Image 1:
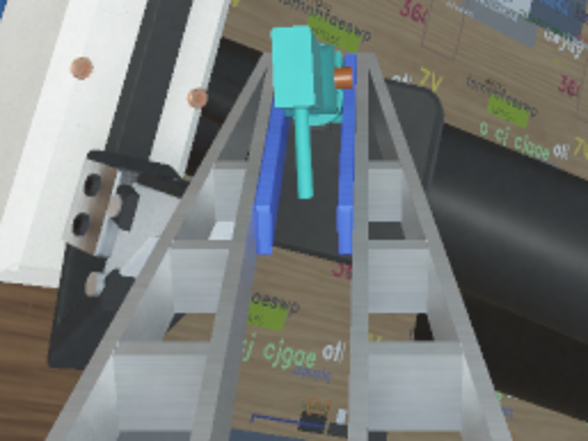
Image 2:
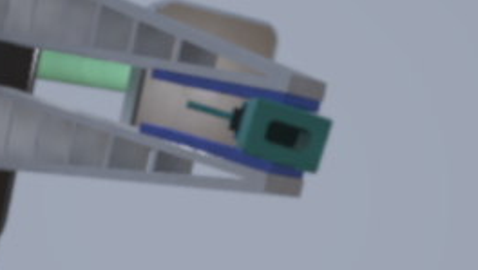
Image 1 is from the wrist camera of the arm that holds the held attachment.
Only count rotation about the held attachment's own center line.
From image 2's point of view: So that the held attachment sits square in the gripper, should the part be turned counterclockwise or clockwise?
Counterclockwise
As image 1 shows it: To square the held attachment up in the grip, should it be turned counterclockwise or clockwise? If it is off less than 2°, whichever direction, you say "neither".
Clockwise
